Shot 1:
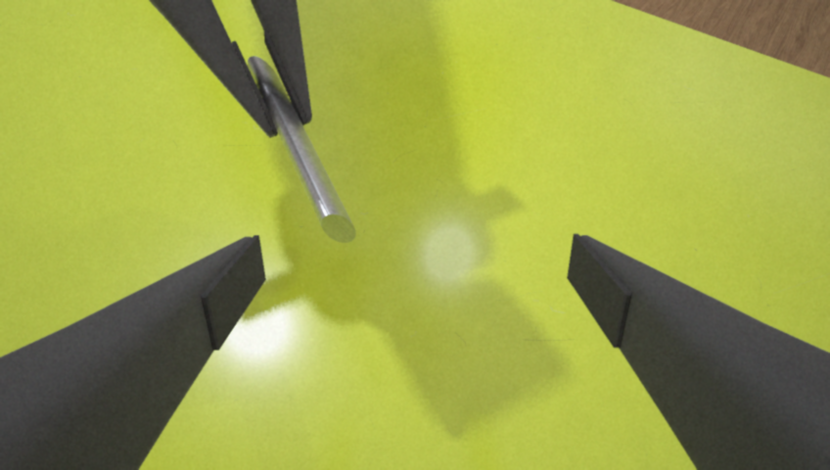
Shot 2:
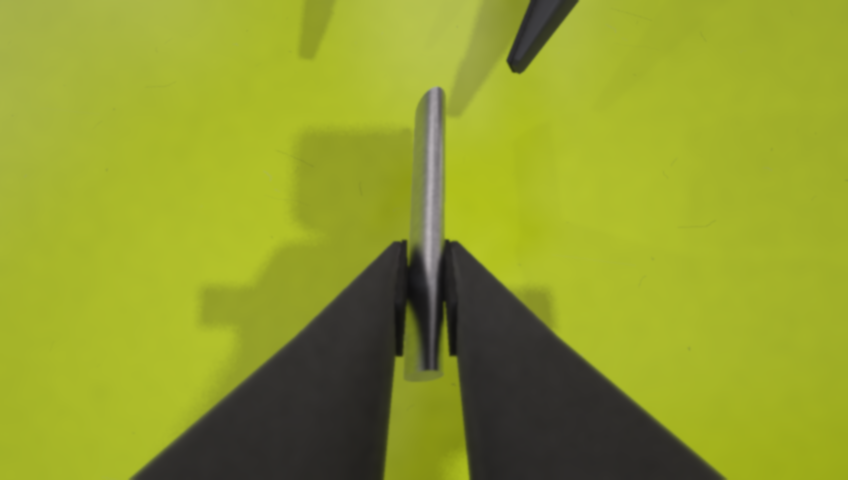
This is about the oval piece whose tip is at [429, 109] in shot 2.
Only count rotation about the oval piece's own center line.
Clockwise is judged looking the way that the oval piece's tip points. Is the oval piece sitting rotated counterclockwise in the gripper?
no

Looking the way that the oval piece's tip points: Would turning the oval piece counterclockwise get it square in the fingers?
yes

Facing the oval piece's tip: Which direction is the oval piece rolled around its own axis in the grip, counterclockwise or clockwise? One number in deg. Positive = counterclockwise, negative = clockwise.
15

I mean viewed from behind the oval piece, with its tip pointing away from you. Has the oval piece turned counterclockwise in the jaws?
no
